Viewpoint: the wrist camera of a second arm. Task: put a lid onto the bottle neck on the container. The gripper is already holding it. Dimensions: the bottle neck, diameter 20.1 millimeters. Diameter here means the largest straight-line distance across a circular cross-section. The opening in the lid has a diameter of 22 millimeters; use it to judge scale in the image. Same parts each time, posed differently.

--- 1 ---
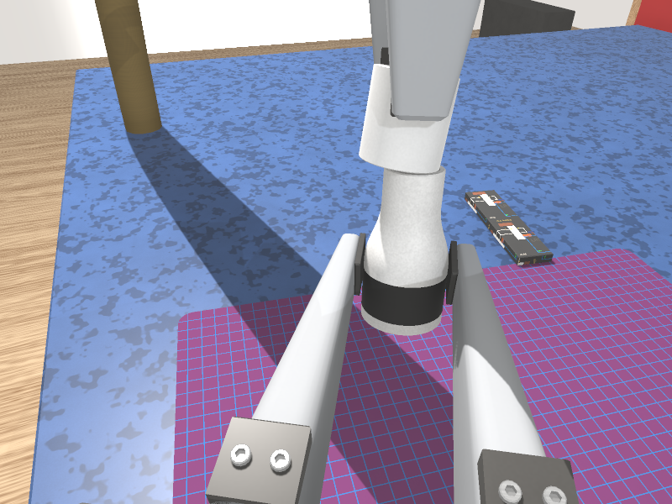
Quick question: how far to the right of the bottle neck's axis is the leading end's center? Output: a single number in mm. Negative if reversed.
-5.3
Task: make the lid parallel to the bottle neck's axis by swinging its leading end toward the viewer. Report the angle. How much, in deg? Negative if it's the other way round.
-2
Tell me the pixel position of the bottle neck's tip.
[414, 166]
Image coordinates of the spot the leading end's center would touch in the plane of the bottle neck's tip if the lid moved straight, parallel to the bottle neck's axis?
[398, 166]
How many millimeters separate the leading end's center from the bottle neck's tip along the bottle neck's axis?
1.7 mm

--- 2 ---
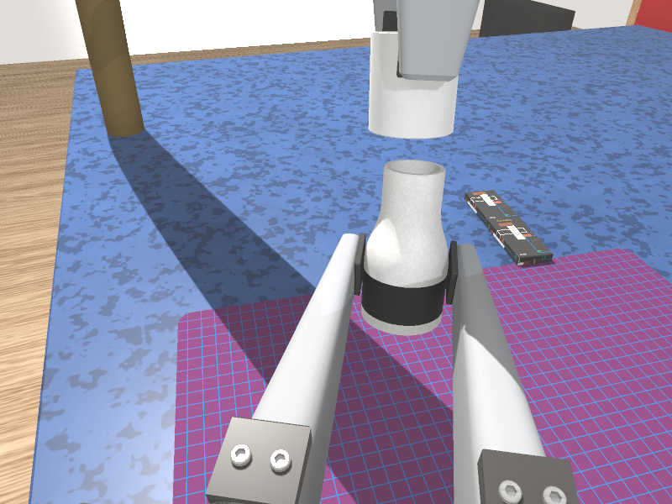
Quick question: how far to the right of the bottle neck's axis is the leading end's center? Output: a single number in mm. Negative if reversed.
-2.5
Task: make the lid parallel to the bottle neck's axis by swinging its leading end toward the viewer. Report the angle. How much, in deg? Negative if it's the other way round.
1
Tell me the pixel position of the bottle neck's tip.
[414, 166]
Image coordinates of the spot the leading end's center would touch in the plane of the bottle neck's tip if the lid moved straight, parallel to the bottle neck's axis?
[407, 167]
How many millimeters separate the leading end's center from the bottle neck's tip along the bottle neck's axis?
12.2 mm

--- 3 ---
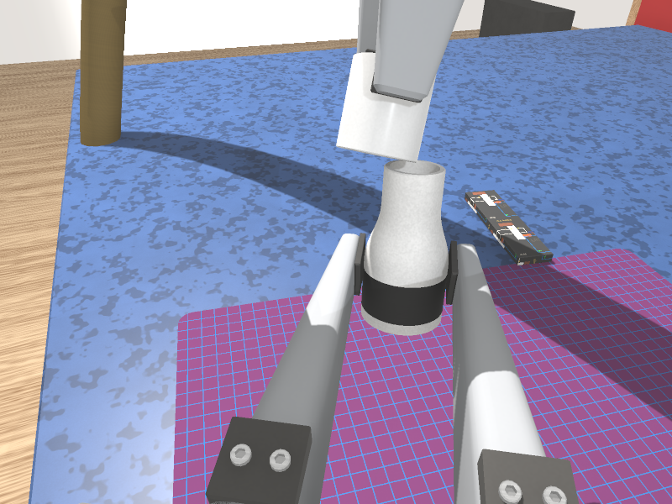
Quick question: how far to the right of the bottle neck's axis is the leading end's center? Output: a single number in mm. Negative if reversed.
-12.7
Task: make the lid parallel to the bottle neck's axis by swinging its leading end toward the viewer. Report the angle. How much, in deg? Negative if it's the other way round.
-15
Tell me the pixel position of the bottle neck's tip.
[414, 166]
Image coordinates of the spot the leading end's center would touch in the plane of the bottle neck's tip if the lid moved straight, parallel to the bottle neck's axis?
[375, 166]
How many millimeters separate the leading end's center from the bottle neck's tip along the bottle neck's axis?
3.8 mm

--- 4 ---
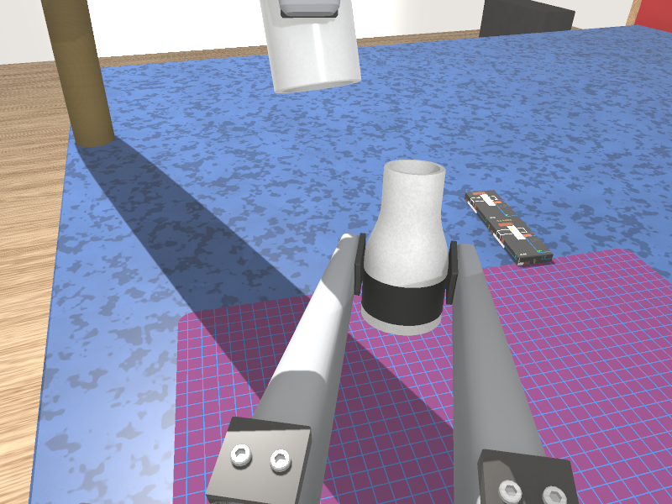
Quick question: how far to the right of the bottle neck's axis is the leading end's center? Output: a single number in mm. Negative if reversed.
-31.6
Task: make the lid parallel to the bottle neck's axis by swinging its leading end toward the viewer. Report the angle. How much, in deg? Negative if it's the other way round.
-9
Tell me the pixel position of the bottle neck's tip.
[414, 166]
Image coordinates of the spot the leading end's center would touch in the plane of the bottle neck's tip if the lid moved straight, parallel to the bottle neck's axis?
[317, 165]
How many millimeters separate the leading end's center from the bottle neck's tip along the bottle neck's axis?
24.1 mm

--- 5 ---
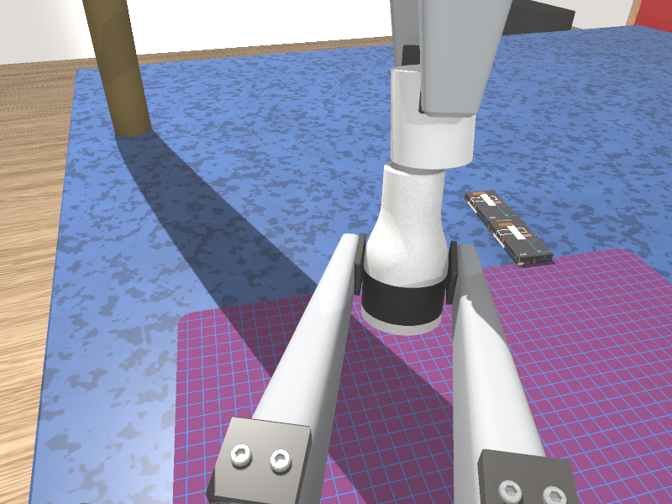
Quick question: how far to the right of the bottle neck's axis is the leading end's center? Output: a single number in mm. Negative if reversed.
4.9
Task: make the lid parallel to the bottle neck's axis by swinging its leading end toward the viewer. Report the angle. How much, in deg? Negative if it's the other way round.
1
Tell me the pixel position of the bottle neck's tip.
[414, 166]
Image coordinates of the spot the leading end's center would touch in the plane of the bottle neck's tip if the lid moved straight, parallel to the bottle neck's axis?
[430, 166]
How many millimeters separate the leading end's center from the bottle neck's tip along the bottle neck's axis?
2.6 mm

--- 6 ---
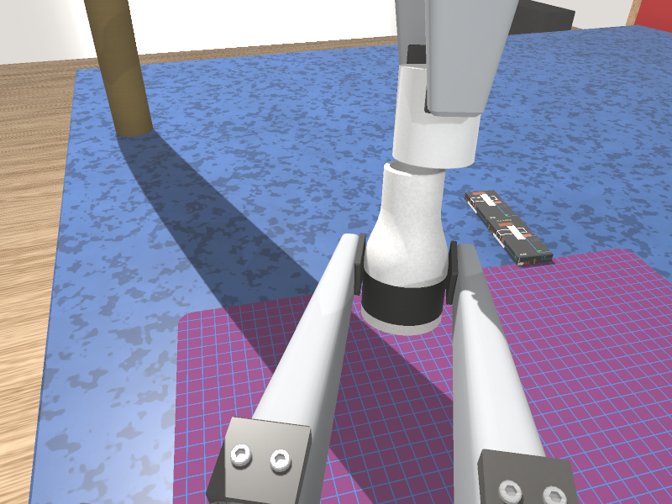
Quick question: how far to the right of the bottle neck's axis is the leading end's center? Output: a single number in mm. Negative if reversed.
5.4
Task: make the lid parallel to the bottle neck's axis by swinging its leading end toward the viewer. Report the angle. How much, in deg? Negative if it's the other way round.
0
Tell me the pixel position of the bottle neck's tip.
[414, 166]
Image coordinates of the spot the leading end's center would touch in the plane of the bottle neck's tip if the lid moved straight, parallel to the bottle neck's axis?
[431, 166]
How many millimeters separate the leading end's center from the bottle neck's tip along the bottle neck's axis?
2.7 mm

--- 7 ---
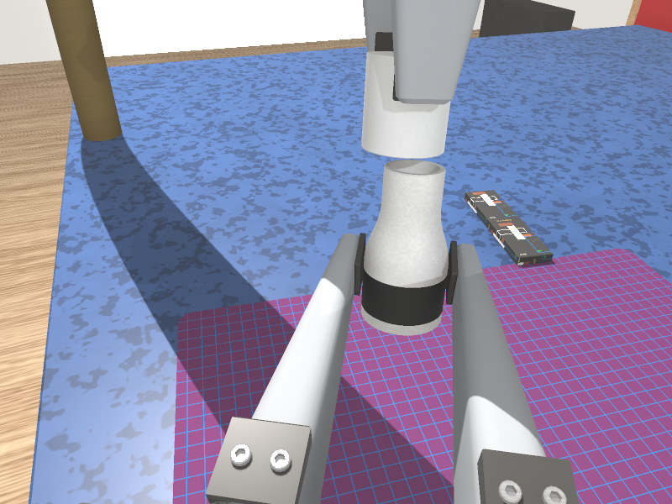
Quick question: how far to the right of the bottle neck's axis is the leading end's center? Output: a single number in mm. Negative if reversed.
-4.5
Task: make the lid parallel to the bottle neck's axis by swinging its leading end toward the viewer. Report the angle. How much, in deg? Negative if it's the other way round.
0
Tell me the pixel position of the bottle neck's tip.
[414, 166]
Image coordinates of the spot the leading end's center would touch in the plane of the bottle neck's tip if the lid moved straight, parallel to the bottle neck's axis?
[400, 166]
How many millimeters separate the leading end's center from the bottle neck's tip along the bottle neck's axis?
6.1 mm
